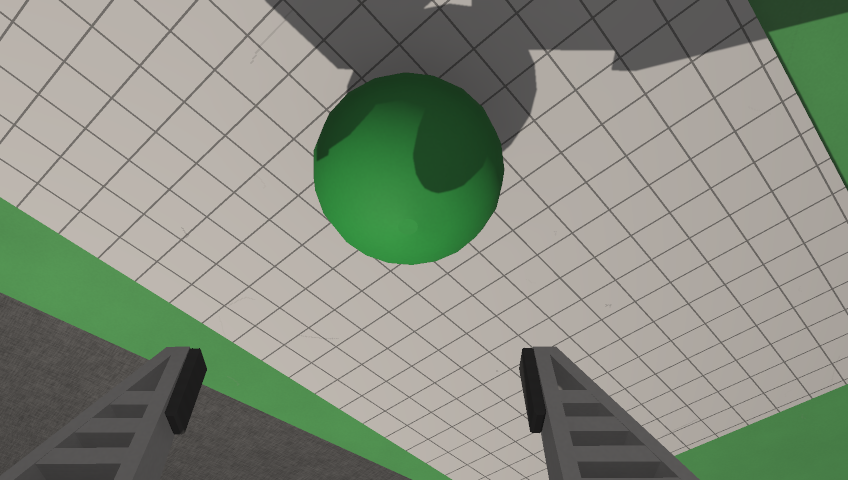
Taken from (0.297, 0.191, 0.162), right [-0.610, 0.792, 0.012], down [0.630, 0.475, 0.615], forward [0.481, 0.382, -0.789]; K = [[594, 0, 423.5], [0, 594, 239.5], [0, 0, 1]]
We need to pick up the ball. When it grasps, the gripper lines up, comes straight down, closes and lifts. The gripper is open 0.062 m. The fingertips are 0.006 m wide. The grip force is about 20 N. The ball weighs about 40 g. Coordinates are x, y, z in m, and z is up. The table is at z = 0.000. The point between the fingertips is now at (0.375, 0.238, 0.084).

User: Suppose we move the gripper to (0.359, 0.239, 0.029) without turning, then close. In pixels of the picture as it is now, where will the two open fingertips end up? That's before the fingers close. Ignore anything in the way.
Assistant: (295, 162) and (534, 163)

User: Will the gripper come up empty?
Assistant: No.
